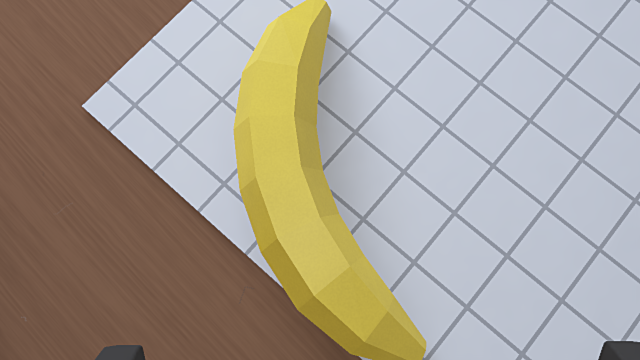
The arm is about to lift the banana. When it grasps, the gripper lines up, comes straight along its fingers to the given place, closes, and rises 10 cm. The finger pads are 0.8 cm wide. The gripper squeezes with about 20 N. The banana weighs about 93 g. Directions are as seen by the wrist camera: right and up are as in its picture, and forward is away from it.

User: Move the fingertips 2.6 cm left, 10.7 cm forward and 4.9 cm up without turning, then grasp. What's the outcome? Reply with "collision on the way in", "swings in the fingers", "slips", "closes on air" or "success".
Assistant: success
